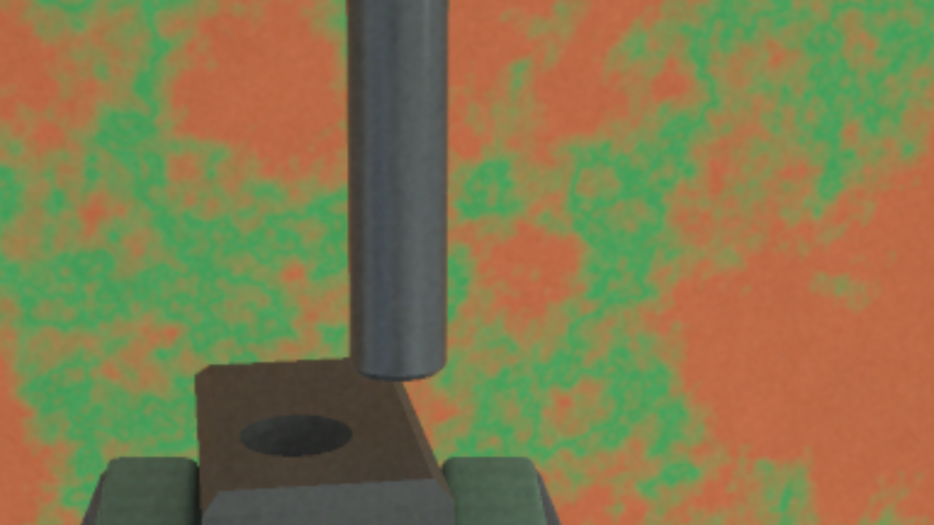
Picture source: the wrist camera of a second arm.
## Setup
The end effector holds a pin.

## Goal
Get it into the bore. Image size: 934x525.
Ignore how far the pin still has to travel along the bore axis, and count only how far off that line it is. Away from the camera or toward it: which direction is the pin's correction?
Away from the camera.
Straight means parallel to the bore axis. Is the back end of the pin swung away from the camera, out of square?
Yes
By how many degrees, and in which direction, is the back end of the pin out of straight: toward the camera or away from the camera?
3.0°, away from the camera
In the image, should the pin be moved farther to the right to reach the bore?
No
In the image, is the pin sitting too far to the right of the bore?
Yes
